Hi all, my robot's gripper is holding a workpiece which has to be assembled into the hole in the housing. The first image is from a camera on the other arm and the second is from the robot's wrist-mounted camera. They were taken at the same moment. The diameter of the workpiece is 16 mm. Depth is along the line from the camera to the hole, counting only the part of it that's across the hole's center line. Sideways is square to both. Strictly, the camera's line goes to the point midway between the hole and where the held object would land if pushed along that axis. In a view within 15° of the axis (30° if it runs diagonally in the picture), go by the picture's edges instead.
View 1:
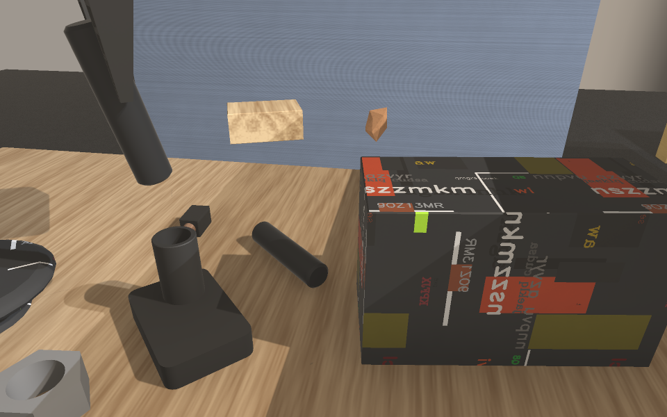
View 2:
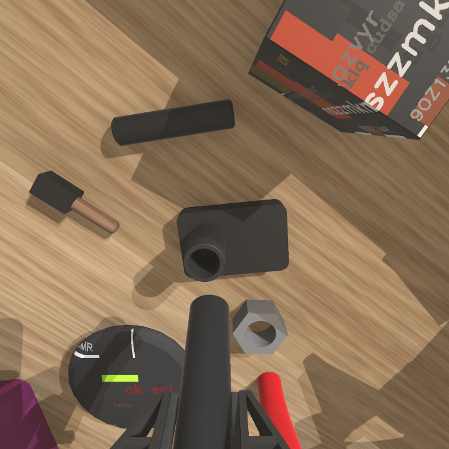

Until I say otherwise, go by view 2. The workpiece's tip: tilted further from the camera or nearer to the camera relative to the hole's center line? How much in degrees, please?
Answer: 12° nearer
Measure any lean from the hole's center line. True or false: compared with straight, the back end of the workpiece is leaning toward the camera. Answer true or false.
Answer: false
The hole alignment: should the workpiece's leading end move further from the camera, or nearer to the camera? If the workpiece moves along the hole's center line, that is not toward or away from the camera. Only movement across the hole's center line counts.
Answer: nearer
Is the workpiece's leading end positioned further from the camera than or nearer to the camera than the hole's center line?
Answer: further
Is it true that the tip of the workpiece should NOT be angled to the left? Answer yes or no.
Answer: yes
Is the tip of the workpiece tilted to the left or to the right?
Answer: The tip is tilted to the left.
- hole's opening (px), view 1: [173, 236]
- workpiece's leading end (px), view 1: [156, 177]
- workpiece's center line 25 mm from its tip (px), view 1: [132, 127]
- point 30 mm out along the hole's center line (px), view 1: [163, 180]
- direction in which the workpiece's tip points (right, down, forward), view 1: [0.18, 0.82, 0.55]
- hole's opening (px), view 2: [204, 263]
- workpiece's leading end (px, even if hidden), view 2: [209, 306]
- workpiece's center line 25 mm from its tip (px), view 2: [207, 360]
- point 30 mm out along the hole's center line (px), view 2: [199, 294]
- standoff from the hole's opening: 34 mm
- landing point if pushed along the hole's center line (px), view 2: [213, 269]
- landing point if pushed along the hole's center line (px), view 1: [168, 242]
